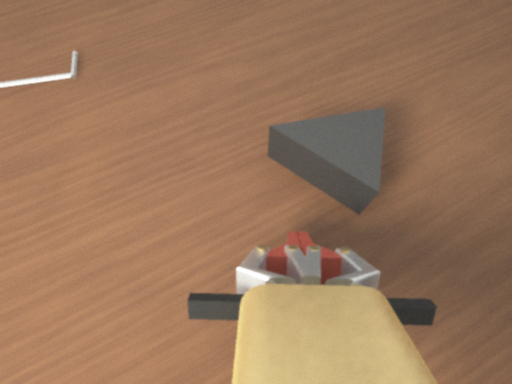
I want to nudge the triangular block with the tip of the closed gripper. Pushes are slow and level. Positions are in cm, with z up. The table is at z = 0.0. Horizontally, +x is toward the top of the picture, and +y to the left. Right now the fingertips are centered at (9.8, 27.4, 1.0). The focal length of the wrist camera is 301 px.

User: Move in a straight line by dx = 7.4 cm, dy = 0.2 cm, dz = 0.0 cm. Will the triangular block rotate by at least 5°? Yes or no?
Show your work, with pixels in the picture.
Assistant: The push goes from (296, 248) to (286, 142).
In the picture, it goes mostly up.
The center of mass is at (336, 155). Projected to the push's height, it's at (333, 161).
The push's line passes left of the center of mass.
Pushing up, left of the center of mass, turns it clockwise.
Answer: Yes

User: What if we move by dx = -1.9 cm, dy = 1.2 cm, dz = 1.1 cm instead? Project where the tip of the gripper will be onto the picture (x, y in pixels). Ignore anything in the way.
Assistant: (278, 278)

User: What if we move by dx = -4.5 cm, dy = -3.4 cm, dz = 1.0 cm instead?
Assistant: (373, 334)
